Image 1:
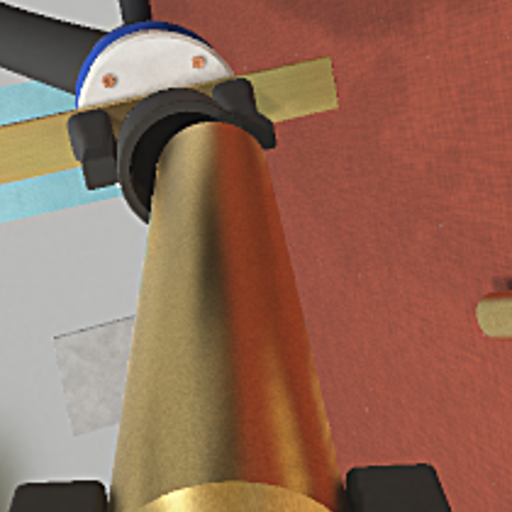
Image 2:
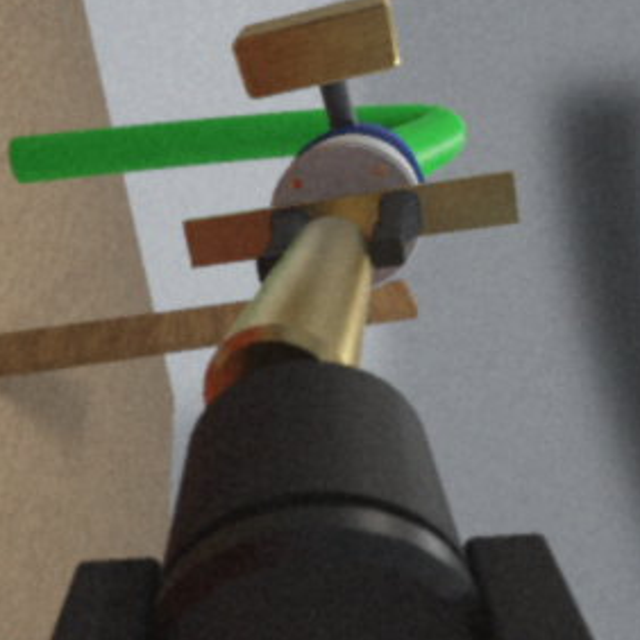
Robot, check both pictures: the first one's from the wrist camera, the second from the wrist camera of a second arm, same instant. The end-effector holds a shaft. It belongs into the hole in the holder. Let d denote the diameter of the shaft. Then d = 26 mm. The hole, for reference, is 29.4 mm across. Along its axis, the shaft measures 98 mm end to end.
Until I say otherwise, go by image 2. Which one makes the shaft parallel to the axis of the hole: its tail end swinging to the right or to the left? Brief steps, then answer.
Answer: Tip at (275, 402)
50 mm back along its center line: (313, 304)
If it were straight, that would be at (278, 272)
The difference has a component of 35.0 px to the right
At about 4.14 px/mm, that's 35.0 / 4.14 = 8.5 mm
Its tail end leans asin(8.5 / 50) = 10° that way, so its tip points to the left
Answer: Left
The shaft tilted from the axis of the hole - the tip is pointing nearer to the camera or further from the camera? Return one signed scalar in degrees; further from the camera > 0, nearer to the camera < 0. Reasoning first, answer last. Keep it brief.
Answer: Tip at (275, 402)
50 mm back along its center line: (313, 304)
If it were straight, that would be at (278, 272)
The difference has a component of 29.6 px further from the camera
At about 3.71 px/mm, that's 29.6 / 3.71 = 8.0 mm
Its tail end leans asin(8.0 / 50) = 9° that way, so its tip points nearer to the camera
Answer: -9
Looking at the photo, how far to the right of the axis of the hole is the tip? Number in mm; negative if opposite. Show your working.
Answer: Tip at (275, 402), hole at (308, 461)
Gap along the axis ≈ 12.2 mm
Pushed straight in, it lands at (274, 455)
Its miss has a component of 33.5 px to the left
Scale that way ≈ 6.87 px/mm
Offset = 33.5 / 6.87 = 4.9 mm
Answer: -4.9
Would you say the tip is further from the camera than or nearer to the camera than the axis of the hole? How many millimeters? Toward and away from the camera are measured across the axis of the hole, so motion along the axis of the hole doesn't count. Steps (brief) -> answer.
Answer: Image 2: tip at (275, 402), hole at (308, 461)
Image 1: tip at (212, 170), hole at (188, 169)
Let g be the gap along the axis, d the offset away from image 2's camera, and s the offset to the right in image 2
s ≈ -4.9 mm
In image 2 it looks 9.2 mm out along the axis: 0.67 g - 0.74 d - 0.03 s = 9.2
In image 1 it looks 2.9 mm out along the axis: 0.25 g + 0.95 d - 0.19 s = 2.9
Solving: g = 12.2 mm, d = -1.1 mm
Answer: 1.1 mm nearer
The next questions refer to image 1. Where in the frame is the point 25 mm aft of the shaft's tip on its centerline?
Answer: (215, 223)
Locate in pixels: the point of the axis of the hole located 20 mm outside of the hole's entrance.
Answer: (198, 189)
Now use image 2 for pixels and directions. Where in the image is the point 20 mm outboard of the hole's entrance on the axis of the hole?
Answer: (303, 380)
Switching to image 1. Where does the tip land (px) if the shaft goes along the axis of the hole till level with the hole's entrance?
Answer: (205, 159)
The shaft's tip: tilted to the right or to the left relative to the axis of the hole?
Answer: Right
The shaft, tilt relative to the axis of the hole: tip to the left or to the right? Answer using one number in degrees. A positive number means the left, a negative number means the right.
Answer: -7
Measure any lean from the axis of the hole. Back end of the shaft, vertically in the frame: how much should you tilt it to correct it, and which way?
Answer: 11°, up
